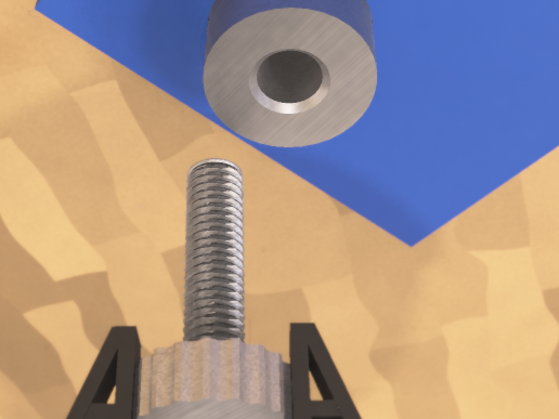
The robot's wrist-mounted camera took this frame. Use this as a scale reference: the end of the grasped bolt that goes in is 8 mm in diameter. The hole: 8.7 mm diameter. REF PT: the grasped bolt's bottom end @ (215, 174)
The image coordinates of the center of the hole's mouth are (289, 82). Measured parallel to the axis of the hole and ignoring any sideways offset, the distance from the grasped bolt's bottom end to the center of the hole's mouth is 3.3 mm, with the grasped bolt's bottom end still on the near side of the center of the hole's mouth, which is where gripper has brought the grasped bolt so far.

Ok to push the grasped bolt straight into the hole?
Not yet. Swing the grasped bolt's rear end 3° to the left and 10° toward the viewer, pivoting on its tip. Shift the grasped bolt 9.5 mm to the right and 13.9 mm toward the viewer. Then push it straight in.
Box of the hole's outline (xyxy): [256, 55, 322, 107]
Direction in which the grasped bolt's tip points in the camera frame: [0.00, -0.85, 0.52]
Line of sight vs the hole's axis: 38°
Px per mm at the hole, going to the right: 7.7
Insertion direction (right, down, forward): [0.04, -0.75, 0.66]
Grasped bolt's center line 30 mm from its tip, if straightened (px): (202, 348)
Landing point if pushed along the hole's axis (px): (216, 158)
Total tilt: 10°
